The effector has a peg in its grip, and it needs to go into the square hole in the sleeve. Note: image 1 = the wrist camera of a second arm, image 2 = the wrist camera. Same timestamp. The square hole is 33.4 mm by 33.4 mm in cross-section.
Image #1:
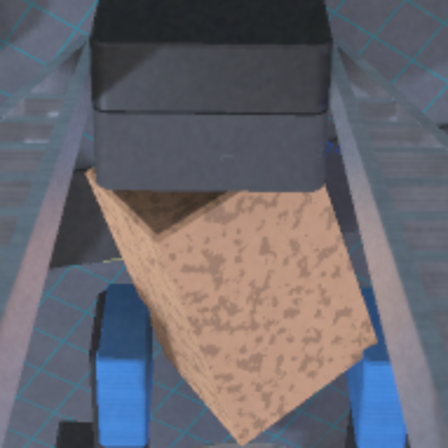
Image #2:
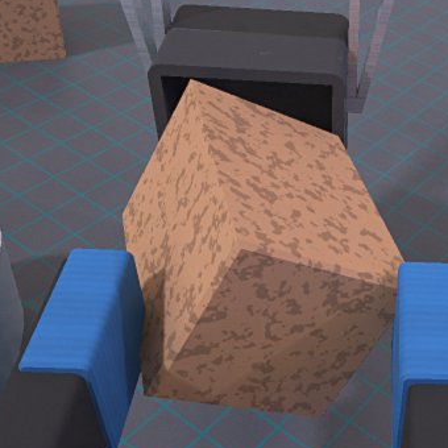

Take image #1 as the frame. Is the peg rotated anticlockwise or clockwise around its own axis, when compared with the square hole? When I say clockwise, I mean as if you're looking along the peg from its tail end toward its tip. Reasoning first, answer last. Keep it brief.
Across its tip, its midline runs from [121, 199] to [259, 116]
Matched to the square hole, that would run from [114, 178] to [272, 135]
So it's rolled about 30° clockwise
So: Clockwise
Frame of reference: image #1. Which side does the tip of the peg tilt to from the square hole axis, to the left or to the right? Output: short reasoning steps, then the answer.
Tip at [192, 156]
30 mm back along its center line: [240, 281]
If it were straight, that would be at [192, 284]
The difference has a component of 48.6 px to the right
At about 5.09 px/mm, that's 48.6 / 5.09 = 9.5 mm
Its tail end leans asin(9.5 / 30) = 18° that way, so its tip points to the left
So: Left
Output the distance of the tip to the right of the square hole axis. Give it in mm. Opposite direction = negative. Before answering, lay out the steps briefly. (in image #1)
Tip at [192, 156], square hole at [210, 127]
Gap along the axis ≈ 7.0 mm
Pushed straight in, it lands at [192, 124]
Its miss has a component of 17.6 px to the left
Scale that way ≈ 5.48 px/mm
Offset = 17.6 / 5.48 = 3.2 mm
So: -3.2
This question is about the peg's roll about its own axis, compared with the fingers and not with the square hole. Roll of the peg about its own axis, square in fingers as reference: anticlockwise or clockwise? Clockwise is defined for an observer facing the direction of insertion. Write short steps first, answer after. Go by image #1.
Across its tip, its midline runs from [121, 199] to [259, 116]
Square in the fingers, that would run from [114, 178] to [272, 135]
So it's rolled about 30° clockwise
So: Clockwise
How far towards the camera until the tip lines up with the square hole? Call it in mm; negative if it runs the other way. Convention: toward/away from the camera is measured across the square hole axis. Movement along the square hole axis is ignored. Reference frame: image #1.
0.7
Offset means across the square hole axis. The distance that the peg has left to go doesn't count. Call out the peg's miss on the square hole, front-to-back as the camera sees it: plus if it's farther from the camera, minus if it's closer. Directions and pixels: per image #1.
+0.7 mm
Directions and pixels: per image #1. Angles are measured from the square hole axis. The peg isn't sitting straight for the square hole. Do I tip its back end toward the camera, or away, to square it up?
Away
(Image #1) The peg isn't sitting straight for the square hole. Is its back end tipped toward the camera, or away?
Toward
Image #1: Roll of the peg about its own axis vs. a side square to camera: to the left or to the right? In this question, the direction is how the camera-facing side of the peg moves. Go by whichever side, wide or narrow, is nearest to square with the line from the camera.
Right
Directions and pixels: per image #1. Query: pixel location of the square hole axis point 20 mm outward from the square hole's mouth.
[209, 216]
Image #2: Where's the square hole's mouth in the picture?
[252, 150]
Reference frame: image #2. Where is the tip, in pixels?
[231, 172]
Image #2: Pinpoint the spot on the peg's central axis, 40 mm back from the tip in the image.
[273, 305]
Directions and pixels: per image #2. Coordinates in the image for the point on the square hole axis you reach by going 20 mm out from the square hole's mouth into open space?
[238, 210]
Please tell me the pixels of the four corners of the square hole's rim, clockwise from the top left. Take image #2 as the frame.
[160, 75], [332, 85], [331, 215], [181, 208]
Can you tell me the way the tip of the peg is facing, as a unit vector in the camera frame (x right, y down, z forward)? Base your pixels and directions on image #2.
[-0.34, -0.61, 0.71]
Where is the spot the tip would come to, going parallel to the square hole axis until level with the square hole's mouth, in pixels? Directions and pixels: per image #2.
[237, 152]
